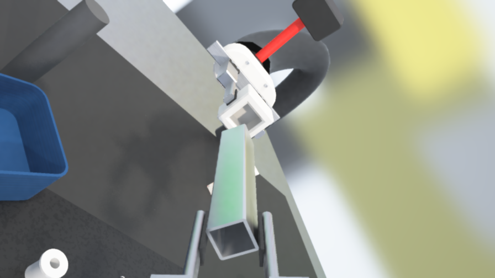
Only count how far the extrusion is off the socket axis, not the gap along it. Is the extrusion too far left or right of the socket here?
left
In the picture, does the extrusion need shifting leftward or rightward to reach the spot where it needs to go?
It needs shifting rightward.
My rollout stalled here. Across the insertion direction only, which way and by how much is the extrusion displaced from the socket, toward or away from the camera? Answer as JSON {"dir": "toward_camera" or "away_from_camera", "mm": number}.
{"dir": "away_from_camera", "mm": 4.2}
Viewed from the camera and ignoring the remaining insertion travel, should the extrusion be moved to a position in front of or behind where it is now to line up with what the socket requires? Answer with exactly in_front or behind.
in_front
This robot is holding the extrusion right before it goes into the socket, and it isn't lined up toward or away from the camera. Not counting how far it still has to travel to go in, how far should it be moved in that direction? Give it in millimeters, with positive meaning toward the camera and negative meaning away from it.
+4.2 mm
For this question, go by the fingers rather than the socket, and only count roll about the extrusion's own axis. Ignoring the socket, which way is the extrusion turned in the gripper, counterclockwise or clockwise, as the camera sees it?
It's turned counterclockwise in the gripper.
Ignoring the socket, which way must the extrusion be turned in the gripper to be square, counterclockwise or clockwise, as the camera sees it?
It must be turned clockwise in the gripper.
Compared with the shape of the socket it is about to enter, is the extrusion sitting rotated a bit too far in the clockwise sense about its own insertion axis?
Yes
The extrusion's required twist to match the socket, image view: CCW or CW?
CCW
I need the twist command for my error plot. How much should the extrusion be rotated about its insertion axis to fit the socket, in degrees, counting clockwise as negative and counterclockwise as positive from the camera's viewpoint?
18.7°
